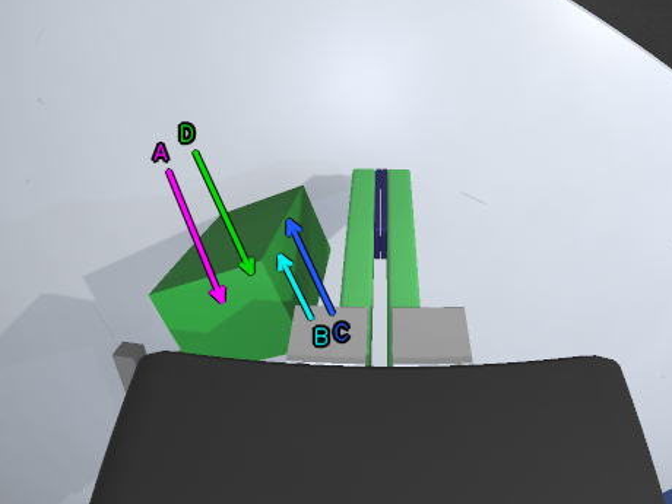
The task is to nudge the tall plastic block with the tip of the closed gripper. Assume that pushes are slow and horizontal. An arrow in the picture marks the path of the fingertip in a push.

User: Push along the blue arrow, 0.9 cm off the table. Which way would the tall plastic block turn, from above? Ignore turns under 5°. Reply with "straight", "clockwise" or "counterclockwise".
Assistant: counterclockwise
